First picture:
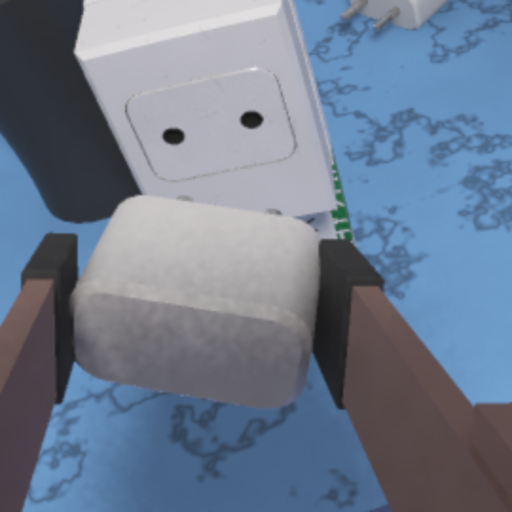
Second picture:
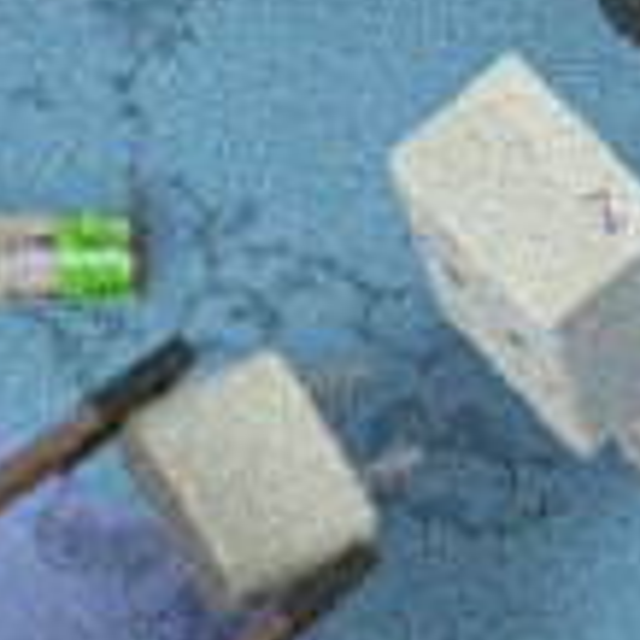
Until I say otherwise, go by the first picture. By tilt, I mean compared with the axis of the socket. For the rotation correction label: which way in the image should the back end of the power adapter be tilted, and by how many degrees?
Right, 9°
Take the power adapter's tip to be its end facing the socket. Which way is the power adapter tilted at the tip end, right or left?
Right
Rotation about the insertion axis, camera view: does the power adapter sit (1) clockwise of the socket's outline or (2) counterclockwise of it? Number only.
1
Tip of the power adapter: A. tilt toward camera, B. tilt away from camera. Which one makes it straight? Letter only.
A
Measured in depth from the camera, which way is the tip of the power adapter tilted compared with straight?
Away from the camera
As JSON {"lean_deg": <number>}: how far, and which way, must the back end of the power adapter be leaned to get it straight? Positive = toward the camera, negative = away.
{"lean_deg": -16}
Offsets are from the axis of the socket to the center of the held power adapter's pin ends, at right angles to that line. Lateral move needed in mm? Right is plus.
-3.8 mm
